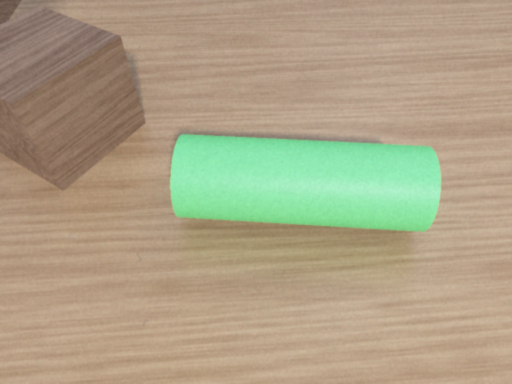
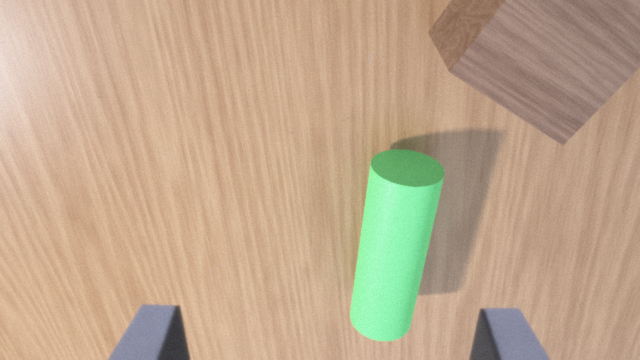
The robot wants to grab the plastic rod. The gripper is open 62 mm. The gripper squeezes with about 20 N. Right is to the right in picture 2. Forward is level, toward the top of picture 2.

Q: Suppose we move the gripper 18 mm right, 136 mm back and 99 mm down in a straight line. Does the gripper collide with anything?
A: No
